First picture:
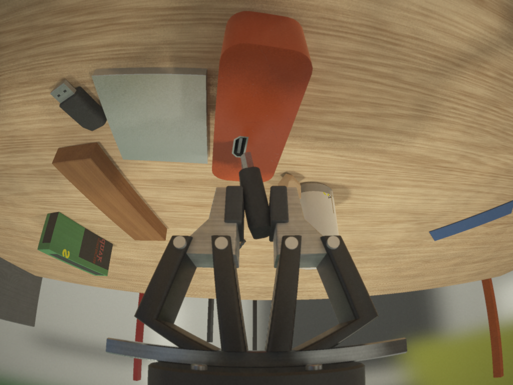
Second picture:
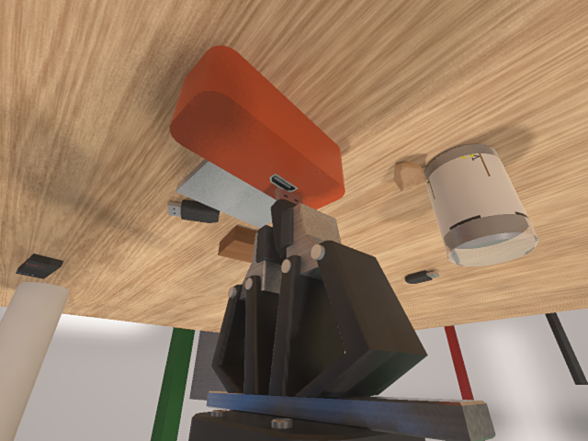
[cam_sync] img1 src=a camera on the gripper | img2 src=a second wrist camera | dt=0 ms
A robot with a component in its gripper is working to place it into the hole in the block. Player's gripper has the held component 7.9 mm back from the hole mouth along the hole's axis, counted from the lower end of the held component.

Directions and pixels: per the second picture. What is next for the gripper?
Tilt the component's rear end 8° left and 8° away from the camera, pivoting on its tip. Roll it 9° clockwise, as seen from its rear end. Shift the component 2.3 mm left and 2.1 mm away from the camera. Then guide it straight in.
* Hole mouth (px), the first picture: [239, 147]
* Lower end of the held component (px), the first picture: [245, 161]
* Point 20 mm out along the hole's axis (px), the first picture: [238, 183]
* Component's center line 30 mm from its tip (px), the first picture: [259, 220]
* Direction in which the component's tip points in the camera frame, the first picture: [-0.20, -0.86, 0.47]
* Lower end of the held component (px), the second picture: [287, 194]
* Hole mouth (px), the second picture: [282, 184]
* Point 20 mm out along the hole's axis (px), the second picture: [281, 218]
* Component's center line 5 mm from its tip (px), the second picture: [288, 202]
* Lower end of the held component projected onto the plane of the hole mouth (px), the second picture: [287, 181]
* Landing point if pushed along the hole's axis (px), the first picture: [246, 147]
